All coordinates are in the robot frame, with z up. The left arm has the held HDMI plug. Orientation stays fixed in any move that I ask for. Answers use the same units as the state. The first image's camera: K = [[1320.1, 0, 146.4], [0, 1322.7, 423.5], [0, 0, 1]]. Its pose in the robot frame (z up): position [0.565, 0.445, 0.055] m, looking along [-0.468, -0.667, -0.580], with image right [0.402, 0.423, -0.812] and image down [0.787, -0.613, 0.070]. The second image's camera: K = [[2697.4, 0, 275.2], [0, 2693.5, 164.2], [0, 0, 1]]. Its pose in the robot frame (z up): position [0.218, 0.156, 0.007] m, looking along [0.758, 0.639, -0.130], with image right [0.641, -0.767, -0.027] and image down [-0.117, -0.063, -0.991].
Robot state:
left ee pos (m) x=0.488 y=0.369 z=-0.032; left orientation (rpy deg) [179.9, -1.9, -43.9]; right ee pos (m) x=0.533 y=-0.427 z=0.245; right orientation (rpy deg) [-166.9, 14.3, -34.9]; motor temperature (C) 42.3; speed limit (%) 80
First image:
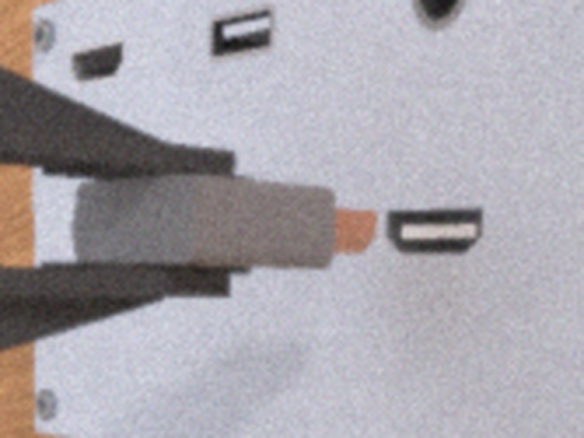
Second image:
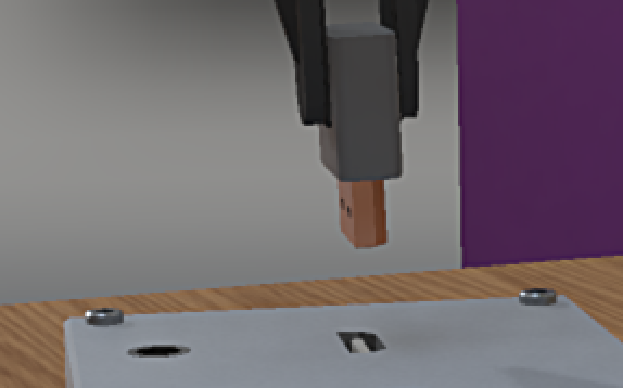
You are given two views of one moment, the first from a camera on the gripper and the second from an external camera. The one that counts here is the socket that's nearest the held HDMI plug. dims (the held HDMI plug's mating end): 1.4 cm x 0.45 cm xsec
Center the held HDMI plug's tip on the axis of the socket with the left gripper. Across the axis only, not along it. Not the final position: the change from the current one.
x=0.001 y=0.002 z=0.000
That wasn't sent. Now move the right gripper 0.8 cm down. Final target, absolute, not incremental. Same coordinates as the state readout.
x=0.533 y=-0.427 z=0.237
